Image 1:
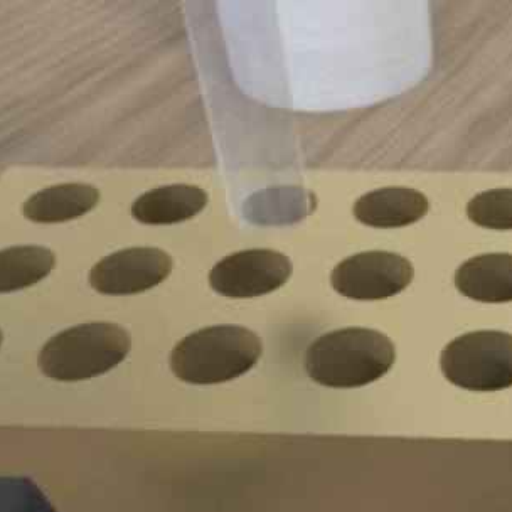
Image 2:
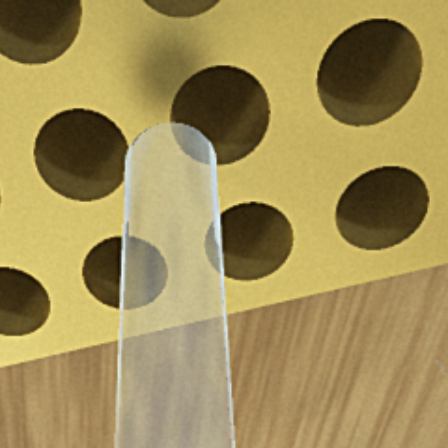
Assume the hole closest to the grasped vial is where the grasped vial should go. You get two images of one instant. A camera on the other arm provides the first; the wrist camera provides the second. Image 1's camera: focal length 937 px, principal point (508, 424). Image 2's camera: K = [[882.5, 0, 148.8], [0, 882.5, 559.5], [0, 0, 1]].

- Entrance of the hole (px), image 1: (250, 272)
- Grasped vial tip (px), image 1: (272, 217)
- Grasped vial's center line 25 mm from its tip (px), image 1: (238, 50)
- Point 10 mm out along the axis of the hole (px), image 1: (236, 219)
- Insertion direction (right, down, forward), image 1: [0.02, 0.70, 0.71]
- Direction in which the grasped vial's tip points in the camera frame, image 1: [0.01, 0.74, 0.67]
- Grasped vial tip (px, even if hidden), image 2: (170, 162)
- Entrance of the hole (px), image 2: (220, 117)
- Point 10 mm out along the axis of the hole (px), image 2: (222, 155)
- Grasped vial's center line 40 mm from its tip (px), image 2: (173, 387)
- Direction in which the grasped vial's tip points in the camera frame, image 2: [0.01, -0.83, 0.56]
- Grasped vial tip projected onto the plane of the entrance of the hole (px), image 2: (170, 117)
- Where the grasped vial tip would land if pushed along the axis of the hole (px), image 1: (287, 280)

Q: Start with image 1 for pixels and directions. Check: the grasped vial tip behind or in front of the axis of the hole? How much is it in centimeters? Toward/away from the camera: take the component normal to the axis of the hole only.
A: In front, 0.42 cm

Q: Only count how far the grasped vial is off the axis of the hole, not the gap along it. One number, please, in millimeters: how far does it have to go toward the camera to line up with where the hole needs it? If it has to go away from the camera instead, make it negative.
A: -4.2 mm

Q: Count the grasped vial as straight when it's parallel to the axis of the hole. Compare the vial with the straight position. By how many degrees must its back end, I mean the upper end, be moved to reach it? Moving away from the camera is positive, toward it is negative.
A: -3°

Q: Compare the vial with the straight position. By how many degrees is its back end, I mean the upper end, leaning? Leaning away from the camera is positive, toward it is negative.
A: +3°

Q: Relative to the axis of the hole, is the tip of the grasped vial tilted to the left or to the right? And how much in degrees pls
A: Left, 2 degrees

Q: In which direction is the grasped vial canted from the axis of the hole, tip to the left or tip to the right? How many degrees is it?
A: Left, 2 degrees

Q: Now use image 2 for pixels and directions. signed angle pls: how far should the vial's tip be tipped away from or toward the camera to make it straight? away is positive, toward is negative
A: +3°

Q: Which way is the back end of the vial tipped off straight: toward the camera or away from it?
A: The back end is tipped away from the camera.
